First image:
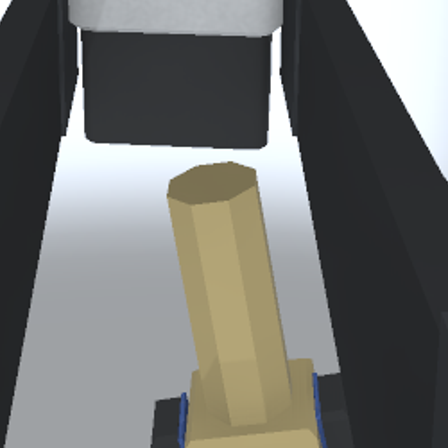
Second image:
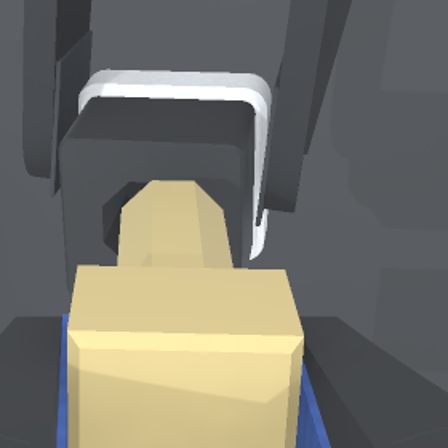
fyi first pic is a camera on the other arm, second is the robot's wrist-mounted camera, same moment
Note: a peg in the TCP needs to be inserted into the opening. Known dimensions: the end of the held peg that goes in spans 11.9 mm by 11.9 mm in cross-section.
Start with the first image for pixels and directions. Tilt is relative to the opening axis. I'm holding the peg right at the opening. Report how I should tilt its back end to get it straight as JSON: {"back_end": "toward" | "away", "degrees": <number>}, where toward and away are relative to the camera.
{"back_end": "away", "degrees": 7}
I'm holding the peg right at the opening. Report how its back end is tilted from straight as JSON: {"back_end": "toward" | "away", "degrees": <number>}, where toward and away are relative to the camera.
{"back_end": "toward", "degrees": 7}
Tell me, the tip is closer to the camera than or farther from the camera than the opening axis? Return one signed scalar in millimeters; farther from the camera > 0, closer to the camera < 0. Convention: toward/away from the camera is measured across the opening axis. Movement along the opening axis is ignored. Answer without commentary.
-5.0
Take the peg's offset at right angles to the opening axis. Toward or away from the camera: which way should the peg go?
Away from the camera
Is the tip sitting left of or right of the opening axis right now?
Right
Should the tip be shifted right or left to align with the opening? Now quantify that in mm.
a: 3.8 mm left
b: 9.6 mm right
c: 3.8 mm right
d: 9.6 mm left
a
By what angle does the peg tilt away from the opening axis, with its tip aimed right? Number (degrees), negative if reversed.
-9
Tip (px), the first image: [211, 182]
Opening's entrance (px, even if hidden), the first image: [182, 103]
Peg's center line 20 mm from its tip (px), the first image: [235, 314]
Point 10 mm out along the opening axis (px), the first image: [183, 167]
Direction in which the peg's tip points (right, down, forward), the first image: [-0.17, -0.96, -0.22]
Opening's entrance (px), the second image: [150, 227]
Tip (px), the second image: [171, 228]
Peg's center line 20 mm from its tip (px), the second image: [174, 296]
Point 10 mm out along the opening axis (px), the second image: [136, 263]
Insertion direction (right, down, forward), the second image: [0.22, -0.45, 0.86]
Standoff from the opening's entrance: 9.2 mm
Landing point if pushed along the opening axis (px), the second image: [183, 196]
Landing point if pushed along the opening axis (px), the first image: [211, 121]
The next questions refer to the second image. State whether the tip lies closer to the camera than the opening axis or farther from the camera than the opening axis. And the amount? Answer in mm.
5.8 mm closer
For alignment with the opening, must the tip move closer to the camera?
No
